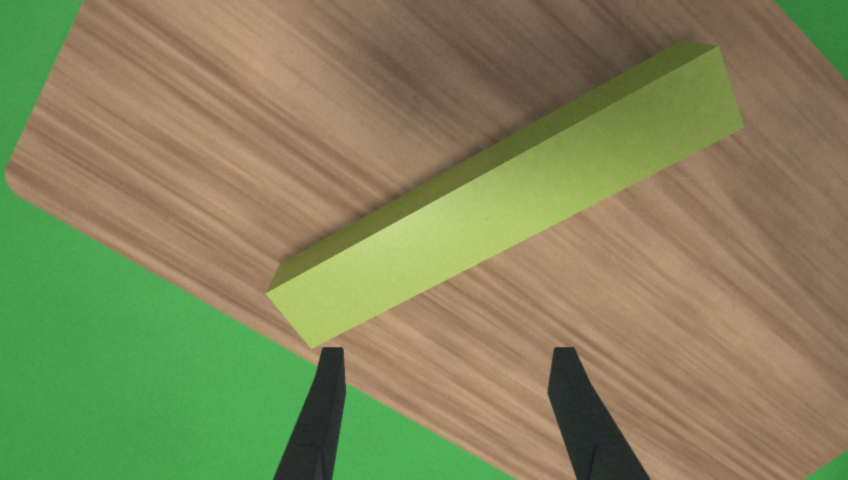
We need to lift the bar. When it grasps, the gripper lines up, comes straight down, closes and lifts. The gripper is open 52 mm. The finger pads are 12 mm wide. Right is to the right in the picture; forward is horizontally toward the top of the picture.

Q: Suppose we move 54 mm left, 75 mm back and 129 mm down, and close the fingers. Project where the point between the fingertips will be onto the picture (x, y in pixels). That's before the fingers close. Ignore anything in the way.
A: (328, 327)

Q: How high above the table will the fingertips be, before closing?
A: 20 mm

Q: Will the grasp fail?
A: Yes.
